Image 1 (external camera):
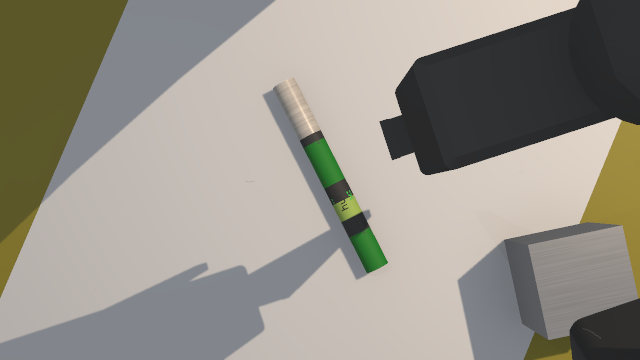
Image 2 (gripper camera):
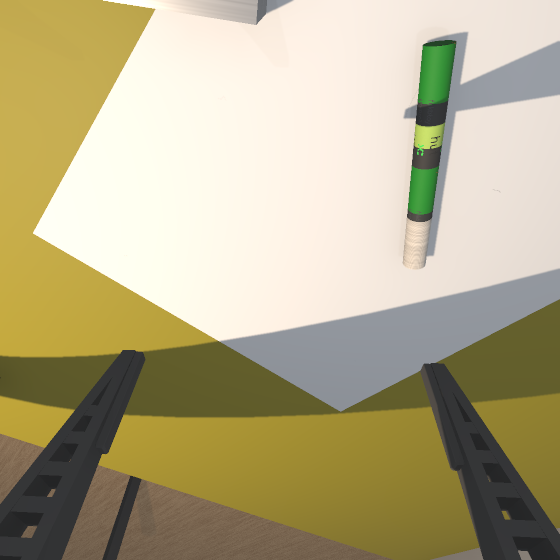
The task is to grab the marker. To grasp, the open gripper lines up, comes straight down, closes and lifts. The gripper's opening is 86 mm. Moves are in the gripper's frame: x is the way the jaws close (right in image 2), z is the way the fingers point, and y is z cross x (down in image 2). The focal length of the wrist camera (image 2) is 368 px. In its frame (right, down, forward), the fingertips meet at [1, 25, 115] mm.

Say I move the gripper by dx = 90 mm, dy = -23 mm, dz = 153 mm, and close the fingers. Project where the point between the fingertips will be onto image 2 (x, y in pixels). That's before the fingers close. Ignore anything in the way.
[444, 134]

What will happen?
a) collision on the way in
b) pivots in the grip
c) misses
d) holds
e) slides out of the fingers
d

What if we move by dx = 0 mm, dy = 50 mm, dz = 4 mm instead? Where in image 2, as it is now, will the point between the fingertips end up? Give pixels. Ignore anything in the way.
[279, 432]

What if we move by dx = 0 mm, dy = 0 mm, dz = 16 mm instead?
[283, 323]
